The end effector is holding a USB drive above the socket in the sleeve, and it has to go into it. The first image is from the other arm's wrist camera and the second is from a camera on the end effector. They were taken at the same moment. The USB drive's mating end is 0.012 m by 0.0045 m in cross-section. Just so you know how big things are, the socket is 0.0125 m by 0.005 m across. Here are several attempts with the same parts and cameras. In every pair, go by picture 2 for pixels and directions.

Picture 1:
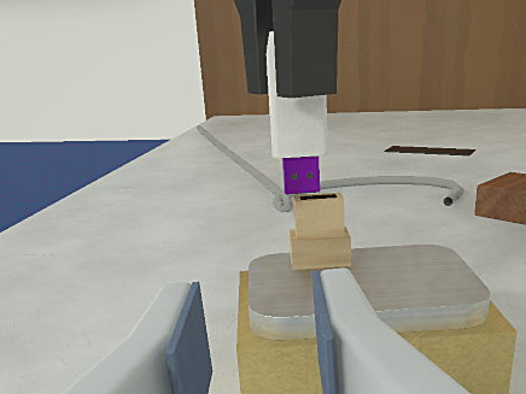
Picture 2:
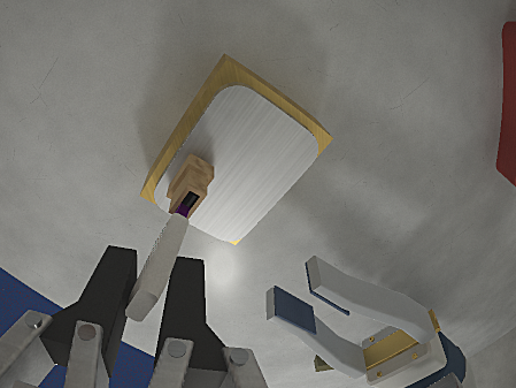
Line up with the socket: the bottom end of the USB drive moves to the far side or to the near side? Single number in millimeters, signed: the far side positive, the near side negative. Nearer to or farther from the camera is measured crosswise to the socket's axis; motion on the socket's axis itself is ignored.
-5.0
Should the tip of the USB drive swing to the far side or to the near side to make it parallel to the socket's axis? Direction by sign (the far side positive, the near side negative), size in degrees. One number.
-3
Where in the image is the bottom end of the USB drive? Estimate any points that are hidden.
(179, 215)
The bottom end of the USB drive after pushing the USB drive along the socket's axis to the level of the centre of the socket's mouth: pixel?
(179, 212)

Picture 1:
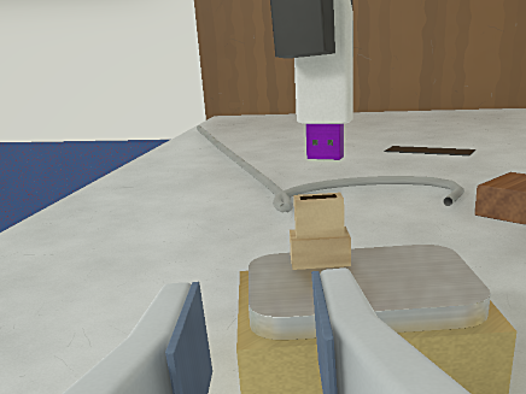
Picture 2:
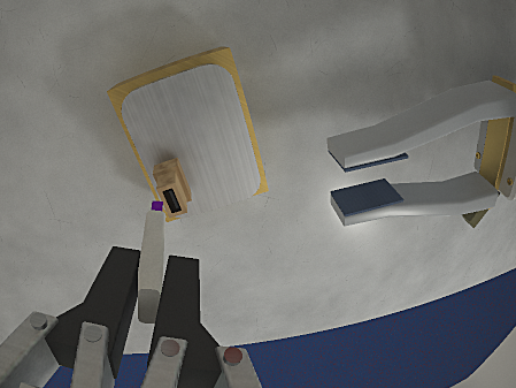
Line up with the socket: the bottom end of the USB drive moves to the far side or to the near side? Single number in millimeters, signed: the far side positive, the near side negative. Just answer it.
0.6
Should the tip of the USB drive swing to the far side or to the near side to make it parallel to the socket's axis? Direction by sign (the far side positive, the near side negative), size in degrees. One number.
0
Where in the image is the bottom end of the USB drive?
(156, 213)
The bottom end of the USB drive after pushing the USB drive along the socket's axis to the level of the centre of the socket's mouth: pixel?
(158, 199)

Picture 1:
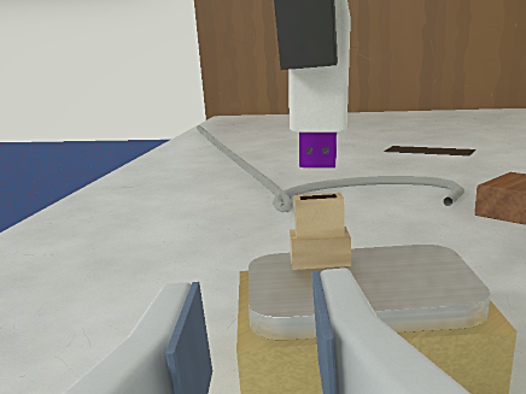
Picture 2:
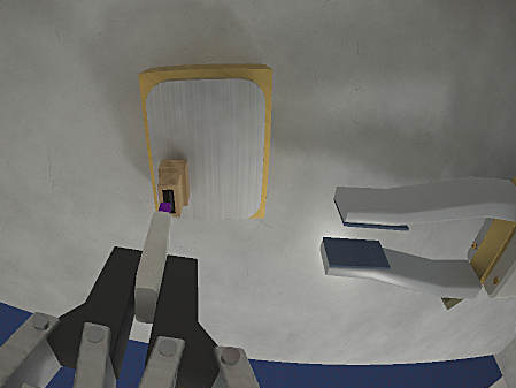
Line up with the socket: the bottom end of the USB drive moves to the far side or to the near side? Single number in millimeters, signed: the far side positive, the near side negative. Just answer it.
0.0
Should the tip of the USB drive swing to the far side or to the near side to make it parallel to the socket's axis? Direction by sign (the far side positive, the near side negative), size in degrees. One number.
-3
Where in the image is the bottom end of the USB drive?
(164, 214)
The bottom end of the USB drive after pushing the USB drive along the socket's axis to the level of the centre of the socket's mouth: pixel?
(168, 201)
